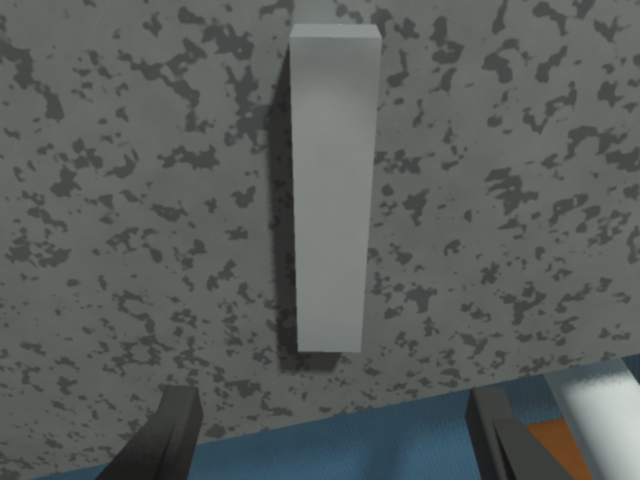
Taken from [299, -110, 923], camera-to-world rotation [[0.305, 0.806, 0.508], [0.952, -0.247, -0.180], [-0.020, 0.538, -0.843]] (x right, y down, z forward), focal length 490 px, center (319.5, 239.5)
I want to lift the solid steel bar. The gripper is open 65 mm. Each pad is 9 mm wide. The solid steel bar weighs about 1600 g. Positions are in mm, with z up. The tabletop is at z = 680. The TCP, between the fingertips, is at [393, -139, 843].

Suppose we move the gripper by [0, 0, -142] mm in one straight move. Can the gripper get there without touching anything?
Yes

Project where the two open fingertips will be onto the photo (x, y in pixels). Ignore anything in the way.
[265, 165] and [399, 164]

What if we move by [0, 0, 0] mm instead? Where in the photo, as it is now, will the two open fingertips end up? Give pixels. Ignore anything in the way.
[200, 401] and [465, 402]

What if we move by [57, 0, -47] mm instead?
[291, 396] and [461, 396]

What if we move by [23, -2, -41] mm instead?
[251, 347] and [443, 347]

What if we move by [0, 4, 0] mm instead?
[216, 397] and [483, 399]
